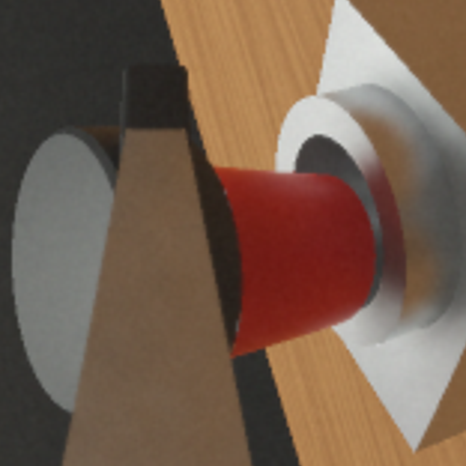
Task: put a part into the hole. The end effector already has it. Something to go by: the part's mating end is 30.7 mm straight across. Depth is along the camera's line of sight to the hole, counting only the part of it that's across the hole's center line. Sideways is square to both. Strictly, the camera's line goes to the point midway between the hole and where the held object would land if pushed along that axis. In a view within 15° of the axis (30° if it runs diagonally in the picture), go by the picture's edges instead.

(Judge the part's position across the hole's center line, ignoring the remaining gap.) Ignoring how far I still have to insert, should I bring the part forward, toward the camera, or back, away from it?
I should bring it back.
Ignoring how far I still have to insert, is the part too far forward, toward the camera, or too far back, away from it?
It's too far forward.
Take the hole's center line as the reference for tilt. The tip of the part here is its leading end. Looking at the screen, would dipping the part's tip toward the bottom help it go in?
No
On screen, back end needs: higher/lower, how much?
Lower, 7°
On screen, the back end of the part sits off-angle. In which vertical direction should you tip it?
Down
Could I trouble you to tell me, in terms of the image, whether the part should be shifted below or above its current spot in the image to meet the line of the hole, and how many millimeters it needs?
Above, 4 mm
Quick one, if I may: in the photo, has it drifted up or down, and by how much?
Down, 4 mm
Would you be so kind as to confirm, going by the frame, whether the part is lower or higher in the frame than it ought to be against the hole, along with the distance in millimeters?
Lower, 4 mm
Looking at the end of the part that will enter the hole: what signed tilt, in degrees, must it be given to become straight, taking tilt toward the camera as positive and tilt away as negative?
13°
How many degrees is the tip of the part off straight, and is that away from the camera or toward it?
13°, away from the camera
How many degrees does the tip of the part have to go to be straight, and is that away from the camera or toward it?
13°, toward the camera
